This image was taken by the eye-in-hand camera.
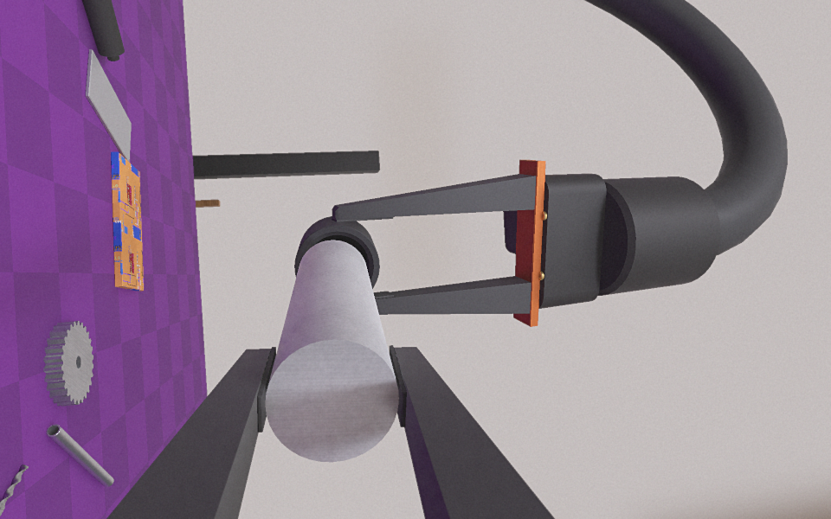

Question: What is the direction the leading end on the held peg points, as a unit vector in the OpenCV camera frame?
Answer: [-0.16, -0.20, 0.97]
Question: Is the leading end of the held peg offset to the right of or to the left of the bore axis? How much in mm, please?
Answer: Left, 2.0 mm
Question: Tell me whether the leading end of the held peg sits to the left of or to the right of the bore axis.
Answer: Left
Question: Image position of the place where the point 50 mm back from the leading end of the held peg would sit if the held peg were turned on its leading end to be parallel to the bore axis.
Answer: (332, 306)
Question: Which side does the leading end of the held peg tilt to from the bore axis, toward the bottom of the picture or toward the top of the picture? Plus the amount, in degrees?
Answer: 0°
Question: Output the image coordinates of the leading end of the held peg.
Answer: (333, 273)
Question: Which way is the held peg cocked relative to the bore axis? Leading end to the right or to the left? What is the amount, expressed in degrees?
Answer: 0°
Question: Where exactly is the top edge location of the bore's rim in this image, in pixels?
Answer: (336, 235)
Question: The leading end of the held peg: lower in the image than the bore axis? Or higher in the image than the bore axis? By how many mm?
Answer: Higher, 1.8 mm
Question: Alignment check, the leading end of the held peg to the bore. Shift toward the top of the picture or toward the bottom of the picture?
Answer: Down
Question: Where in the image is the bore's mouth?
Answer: (337, 267)
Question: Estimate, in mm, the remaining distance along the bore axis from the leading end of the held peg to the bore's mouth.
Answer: Unclear from nearly end-on: about 0 to 27 mm. A side view would settle it.
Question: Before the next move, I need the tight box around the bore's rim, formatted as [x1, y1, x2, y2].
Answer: [305, 236, 369, 297]
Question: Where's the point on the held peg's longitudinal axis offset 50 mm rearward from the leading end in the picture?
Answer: (333, 307)
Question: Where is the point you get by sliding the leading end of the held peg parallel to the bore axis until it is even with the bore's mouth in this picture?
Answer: (333, 263)
